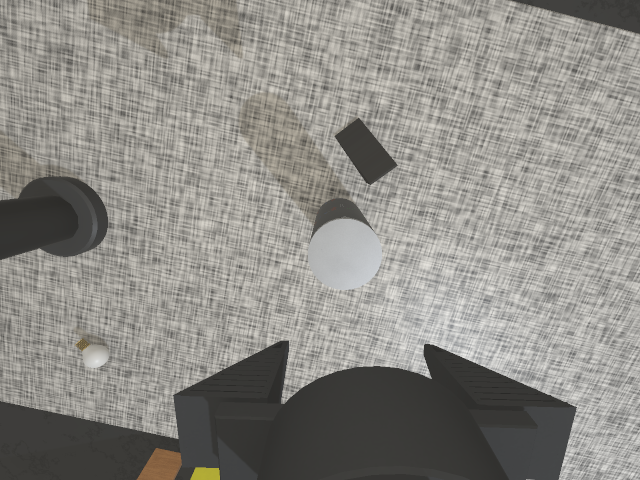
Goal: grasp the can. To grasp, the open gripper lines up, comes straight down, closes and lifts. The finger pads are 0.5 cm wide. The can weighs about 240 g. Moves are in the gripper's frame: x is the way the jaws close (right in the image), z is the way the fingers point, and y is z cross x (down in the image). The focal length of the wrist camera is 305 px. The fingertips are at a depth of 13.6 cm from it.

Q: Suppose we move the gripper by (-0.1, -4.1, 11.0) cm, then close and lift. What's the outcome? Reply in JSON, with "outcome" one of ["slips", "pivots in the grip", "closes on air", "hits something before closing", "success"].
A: {"outcome": "slips"}
